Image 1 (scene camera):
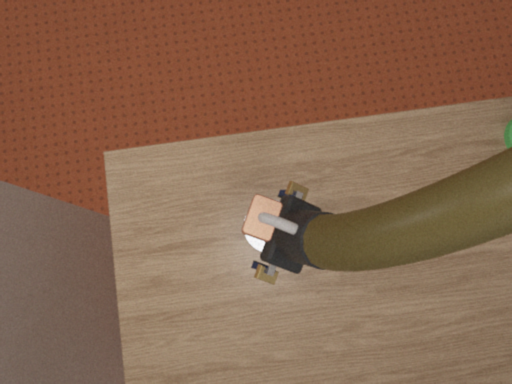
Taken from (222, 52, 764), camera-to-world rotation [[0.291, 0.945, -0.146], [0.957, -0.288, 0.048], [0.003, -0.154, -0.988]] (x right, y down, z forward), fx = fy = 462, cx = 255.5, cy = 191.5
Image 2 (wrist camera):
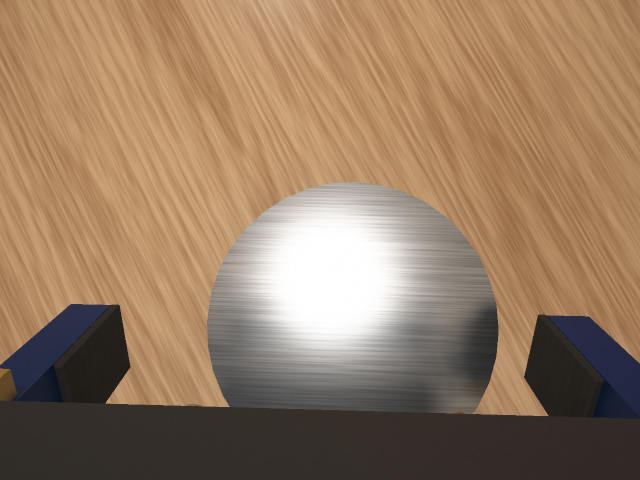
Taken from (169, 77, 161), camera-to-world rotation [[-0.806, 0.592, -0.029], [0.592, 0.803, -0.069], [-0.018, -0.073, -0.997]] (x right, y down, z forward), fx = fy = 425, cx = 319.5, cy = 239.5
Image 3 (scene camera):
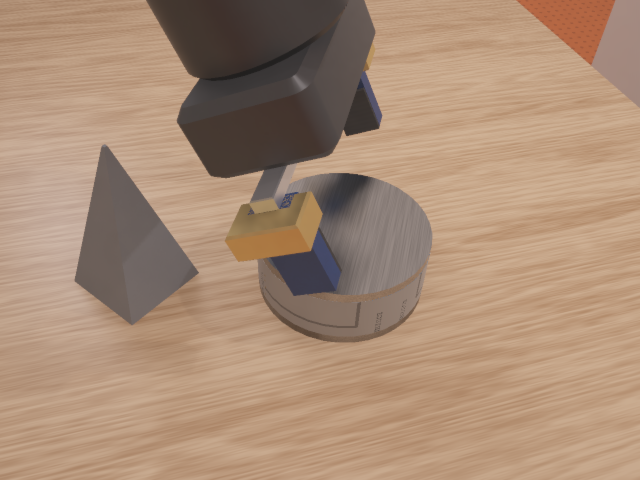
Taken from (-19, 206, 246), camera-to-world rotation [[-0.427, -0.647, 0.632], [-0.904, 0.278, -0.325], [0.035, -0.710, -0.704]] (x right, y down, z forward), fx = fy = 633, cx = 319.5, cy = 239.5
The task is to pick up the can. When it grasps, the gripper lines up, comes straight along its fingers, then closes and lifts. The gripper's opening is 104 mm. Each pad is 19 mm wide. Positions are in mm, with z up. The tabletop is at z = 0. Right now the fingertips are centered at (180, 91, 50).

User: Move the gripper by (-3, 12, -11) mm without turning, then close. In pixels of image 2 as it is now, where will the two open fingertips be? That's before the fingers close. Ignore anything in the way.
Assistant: (176, 359) and (545, 368)

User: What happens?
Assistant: It slips out as the fingers close.

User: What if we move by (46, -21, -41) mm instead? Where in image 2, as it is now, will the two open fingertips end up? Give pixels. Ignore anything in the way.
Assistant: (40, 348) and (332, 355)

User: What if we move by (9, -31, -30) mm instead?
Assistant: (94, 262) and (405, 269)

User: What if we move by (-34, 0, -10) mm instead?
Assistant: (240, 259) and (609, 267)

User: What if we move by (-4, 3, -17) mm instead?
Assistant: (170, 328) and (521, 337)

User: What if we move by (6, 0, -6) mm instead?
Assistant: (119, 345) and (501, 355)

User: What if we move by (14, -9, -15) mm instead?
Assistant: (95, 331) and (449, 340)

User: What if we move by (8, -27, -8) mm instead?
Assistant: (64, 270) and (433, 278)

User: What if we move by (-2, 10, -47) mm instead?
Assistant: (206, 334) and (491, 341)
